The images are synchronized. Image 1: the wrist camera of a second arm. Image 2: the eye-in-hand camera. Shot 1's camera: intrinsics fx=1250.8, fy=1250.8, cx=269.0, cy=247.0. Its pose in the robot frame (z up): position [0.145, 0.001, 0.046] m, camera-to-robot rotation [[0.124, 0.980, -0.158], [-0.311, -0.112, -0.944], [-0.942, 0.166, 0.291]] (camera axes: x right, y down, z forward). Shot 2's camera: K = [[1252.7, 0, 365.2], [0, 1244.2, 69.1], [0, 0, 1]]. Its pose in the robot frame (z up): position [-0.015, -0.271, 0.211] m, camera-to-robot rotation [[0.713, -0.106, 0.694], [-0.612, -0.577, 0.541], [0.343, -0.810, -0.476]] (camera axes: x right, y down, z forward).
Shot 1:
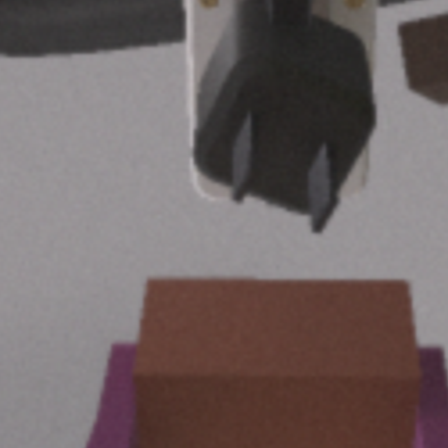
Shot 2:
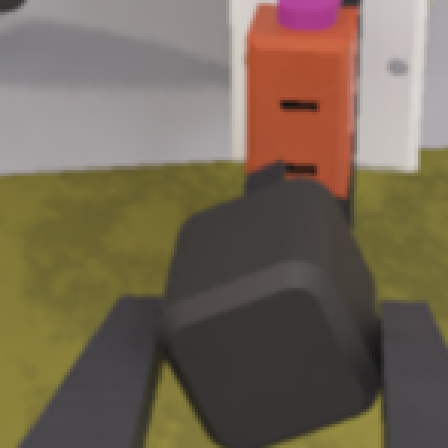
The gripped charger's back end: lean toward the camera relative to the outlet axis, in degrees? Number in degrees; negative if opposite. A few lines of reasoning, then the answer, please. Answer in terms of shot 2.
If it were straight, the gripped charger would be seen about 29° from end-on
It's seen about 28° from end-on
Its back end leans 29 - 28 = 1° toward the camera, so its tip points away from the camera
=> 1
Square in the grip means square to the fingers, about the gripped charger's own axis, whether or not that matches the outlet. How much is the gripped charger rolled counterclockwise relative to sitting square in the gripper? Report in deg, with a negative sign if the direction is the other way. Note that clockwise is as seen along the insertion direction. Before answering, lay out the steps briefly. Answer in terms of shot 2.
Across its tip, its midline runs from [264, 209] to [301, 195]
Square in the fingers, that would run from [262, 201] to [302, 202]
So it's rolled about 24° counterclockwise
=> 24
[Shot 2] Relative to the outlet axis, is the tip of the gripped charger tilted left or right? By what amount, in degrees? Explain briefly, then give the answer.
Tip at [282, 202]
30 mm back along its center line: [273, 304]
If it were straight, that would be at [259, 307]
The difference has a component of 13.0 px right
At about 7.39 px/mm, that's 13.0 / 7.39 = 1.8 mm
Its back end leans asin(1.8 / 30) = 3° that way, so its tip points left
=> 3° left
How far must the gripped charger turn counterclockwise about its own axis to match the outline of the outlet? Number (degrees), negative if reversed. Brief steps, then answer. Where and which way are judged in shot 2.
Across its tip, its midline runs from [264, 209] to [301, 195]
Matched to the outlet, that would run from [262, 201] to [302, 202]
So it's rolled about 24° counterclockwise
=> -24
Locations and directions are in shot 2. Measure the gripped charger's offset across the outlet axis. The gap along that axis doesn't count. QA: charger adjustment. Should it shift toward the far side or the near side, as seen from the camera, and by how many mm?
Far side, 2.0 mm
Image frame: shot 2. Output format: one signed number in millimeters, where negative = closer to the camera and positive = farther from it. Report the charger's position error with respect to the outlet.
-2.0
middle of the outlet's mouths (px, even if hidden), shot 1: [301, 330]
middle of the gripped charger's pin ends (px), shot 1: [285, 202]
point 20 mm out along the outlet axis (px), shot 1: [300, 236]
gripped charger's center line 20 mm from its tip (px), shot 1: [283, 136]
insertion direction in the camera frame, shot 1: [-0.01, 0.60, -0.80]
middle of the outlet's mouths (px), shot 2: [298, 137]
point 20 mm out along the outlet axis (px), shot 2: [287, 189]
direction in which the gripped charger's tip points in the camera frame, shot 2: [-0.02, -0.36, 0.93]
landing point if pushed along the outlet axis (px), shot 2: [299, 127]
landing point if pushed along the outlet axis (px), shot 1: [285, 331]
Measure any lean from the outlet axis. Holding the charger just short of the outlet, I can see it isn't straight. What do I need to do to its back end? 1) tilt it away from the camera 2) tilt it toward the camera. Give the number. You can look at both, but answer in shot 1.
2
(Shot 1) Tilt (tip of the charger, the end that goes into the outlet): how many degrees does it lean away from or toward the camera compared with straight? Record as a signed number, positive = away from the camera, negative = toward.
-4°
